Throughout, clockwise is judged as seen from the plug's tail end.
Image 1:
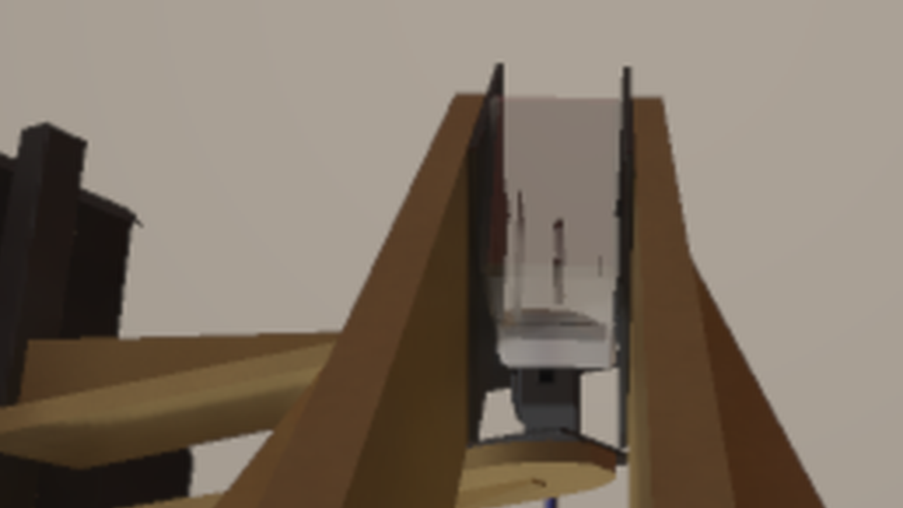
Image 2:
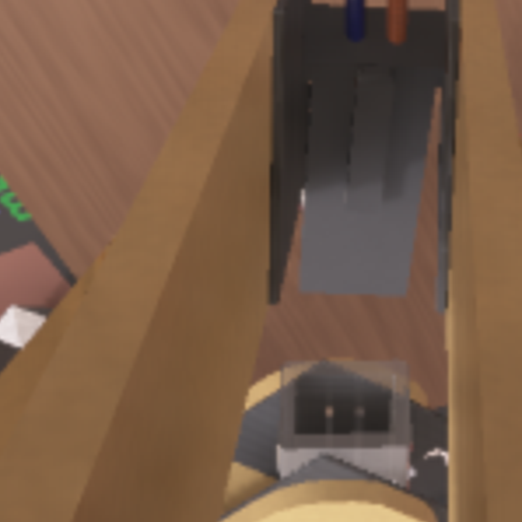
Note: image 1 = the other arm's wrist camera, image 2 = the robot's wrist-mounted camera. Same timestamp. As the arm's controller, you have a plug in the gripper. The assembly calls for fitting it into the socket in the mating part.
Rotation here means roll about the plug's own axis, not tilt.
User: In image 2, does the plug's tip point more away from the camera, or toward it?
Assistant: Away
